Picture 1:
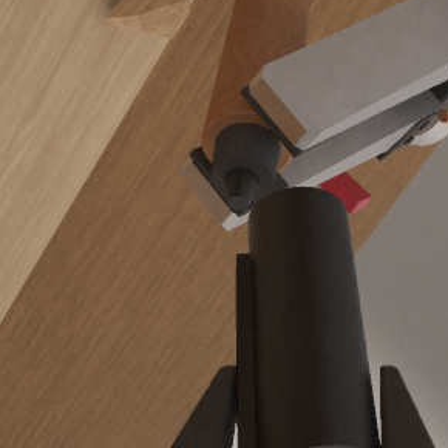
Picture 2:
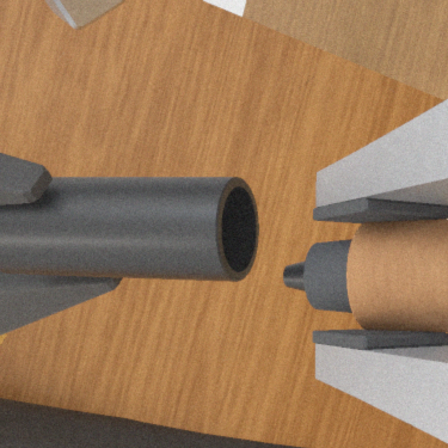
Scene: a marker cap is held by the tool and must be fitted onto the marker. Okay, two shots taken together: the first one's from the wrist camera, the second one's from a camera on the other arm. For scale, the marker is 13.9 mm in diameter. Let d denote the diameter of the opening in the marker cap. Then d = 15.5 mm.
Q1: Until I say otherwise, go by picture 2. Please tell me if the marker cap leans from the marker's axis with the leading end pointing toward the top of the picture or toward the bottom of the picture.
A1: Down

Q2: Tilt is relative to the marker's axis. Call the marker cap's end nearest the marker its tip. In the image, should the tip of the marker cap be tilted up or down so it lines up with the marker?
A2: up

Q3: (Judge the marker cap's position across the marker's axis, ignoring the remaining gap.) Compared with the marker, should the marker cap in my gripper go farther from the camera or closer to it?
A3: It should go farther from the camera.

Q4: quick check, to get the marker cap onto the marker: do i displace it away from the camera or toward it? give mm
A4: away from the camera, 8.5 mm

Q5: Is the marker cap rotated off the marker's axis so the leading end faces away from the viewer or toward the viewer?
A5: Away

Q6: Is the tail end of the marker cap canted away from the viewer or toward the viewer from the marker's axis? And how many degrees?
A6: 8° toward

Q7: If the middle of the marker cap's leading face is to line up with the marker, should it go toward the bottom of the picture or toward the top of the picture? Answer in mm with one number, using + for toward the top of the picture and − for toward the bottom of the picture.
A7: -8.8

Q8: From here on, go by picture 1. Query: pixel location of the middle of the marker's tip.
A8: (238, 203)

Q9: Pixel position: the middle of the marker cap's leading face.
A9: (298, 218)

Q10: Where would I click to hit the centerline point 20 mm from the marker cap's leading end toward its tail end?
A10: (305, 310)

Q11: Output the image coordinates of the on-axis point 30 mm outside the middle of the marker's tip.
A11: (214, 337)

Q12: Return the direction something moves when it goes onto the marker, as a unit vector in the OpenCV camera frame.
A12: [0.00, -0.62, 0.79]

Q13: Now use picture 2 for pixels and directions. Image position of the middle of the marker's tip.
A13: (288, 276)

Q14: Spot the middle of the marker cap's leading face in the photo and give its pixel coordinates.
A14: (239, 229)

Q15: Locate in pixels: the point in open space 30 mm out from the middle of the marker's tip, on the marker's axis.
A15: (157, 276)

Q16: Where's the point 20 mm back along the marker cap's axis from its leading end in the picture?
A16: (139, 227)

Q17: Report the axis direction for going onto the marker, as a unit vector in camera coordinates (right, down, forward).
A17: [0.94, 0.00, -0.34]

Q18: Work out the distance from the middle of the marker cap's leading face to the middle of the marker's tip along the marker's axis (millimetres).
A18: 5.1

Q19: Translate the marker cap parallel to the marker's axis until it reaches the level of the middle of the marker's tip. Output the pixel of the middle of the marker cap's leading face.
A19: (264, 228)

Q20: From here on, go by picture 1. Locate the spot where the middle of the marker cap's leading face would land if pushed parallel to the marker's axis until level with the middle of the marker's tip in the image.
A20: (299, 198)

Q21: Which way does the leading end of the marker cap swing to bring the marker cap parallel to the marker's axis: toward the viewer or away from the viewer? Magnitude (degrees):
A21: 2° away

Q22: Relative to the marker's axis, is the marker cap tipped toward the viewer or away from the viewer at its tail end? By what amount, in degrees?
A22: 2° away
